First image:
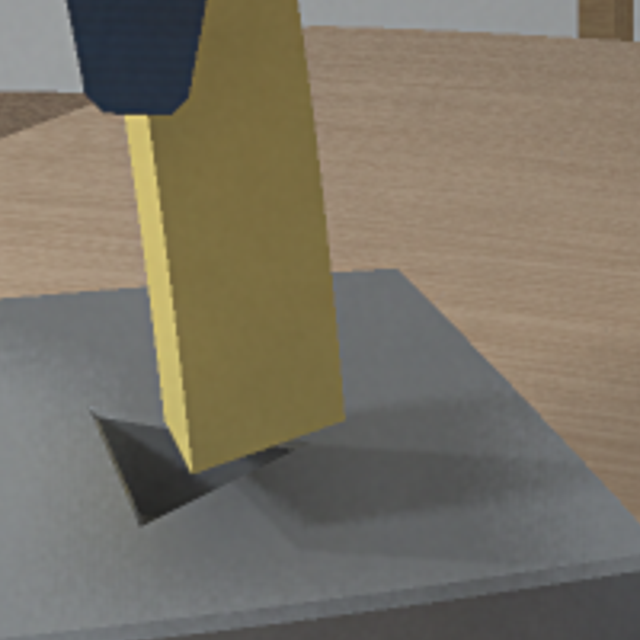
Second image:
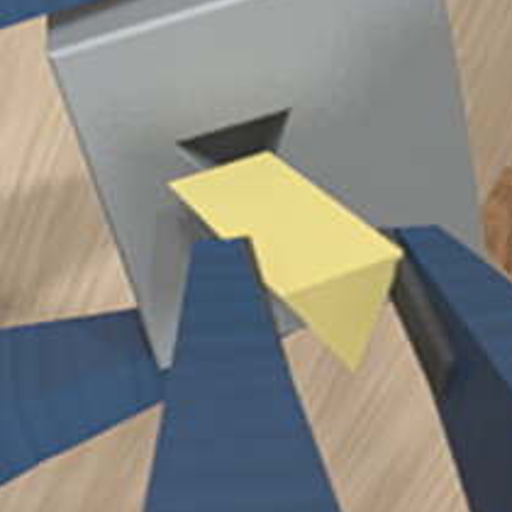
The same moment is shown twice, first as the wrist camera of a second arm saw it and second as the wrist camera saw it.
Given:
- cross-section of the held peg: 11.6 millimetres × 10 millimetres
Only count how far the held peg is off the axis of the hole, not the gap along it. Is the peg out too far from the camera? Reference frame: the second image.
Yes
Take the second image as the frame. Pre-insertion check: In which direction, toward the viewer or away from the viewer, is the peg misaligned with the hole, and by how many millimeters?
Away from the viewer, 2.3 mm
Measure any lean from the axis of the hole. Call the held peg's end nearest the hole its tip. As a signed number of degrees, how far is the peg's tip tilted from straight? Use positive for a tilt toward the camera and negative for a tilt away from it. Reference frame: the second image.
-5°
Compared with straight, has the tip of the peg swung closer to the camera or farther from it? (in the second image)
farther
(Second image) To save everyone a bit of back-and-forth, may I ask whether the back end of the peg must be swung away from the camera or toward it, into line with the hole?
Away
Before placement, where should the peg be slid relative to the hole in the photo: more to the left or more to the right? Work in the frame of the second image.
It should be slid more to the right.
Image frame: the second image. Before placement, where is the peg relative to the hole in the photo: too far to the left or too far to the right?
It's too far to the left.
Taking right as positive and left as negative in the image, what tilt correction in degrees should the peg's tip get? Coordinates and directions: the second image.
15°
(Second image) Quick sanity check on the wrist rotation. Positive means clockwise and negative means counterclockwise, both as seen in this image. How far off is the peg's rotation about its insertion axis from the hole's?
6°
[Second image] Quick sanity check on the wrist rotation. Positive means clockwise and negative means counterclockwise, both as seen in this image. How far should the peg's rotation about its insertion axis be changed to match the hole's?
-6°
